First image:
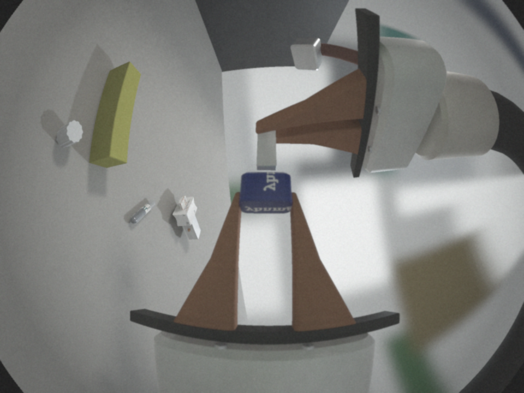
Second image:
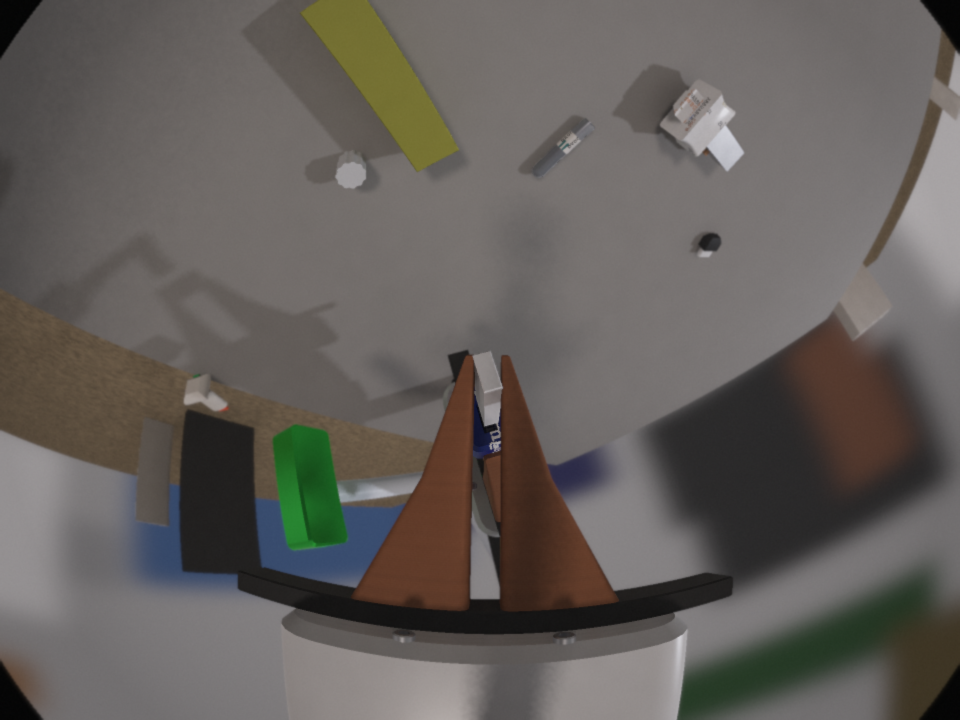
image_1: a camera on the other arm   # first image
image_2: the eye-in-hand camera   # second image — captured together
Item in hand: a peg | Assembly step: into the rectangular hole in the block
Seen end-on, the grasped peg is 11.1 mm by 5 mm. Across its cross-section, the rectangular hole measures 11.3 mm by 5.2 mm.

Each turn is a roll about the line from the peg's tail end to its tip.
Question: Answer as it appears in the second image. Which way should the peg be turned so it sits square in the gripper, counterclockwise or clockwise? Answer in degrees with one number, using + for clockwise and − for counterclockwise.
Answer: 17
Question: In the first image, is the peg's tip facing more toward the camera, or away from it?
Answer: toward
